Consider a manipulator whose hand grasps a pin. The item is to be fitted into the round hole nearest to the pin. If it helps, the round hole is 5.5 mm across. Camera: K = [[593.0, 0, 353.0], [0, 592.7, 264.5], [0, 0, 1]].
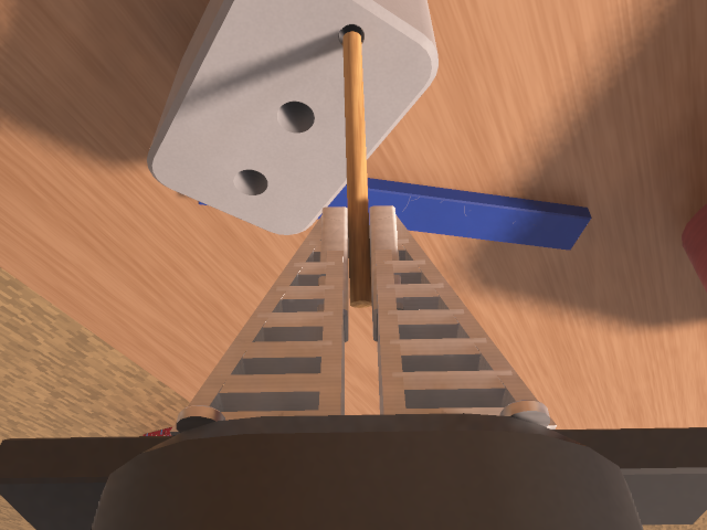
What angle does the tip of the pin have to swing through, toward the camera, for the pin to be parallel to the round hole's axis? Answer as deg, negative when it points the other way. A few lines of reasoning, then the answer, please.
If it were straight, the pin would be seen about 27° from end-on
It's seen about 47° from end-on
Its rear end leans 47 - 27 = 20° away from the camera, so its tip points toward the camera
Final answer: -20
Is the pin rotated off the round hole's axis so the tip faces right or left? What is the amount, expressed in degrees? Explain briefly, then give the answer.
Tip at [352, 38]
50 mm back along its center line: [359, 246]
If it were straight, that would be at [353, 188]
The difference has a component of 5.2 px right
At about 5.66 px/mm, that's 5.2 / 5.66 = 0.9 mm
Its rear end leans asin(0.9 / 50) = 1° that way, so its tip points left
Final answer: left, 1 degree
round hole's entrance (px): [351, 36]
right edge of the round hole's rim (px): [363, 36]
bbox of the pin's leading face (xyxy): [342, 31, 361, 45]
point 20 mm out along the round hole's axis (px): [352, 86]
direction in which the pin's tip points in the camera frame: [-0.03, -0.93, 0.37]
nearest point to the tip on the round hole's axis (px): [351, 38]
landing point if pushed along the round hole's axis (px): [352, 36]
